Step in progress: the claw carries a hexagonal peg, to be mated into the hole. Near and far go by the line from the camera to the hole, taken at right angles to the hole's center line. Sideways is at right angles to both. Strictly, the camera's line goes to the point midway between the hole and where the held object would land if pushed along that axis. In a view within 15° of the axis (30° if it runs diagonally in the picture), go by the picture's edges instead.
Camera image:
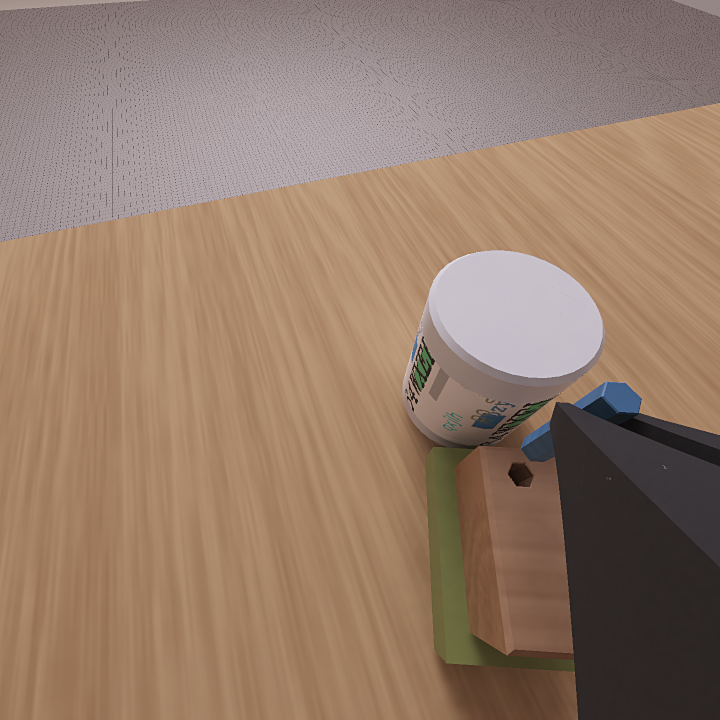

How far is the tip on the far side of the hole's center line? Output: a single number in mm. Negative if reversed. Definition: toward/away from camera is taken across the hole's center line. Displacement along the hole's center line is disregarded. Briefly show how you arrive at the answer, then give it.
Tip at (533, 449), hole at (521, 474)
Gap along the axis ≈ 17.2 mm
Pushed straight in, it lands at (509, 464)
Its miss has a component of 3.8 px toward the camera
Scale that way ≈ 2.68 px/mm
Offset = 3.8 / 2.68 = 1.4 mm
=> -1.4

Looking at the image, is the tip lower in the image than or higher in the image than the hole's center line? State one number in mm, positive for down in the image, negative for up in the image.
-4.5

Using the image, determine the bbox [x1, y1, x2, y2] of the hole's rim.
[509, 463, 533, 486]

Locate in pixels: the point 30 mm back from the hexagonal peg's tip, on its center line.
(599, 410)

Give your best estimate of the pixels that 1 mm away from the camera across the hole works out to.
2.7

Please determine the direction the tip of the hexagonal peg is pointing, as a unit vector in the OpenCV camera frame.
[-0.02, 0.52, 0.86]

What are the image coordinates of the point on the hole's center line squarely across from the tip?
(547, 461)

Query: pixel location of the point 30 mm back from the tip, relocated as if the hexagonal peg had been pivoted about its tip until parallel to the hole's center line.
(599, 410)
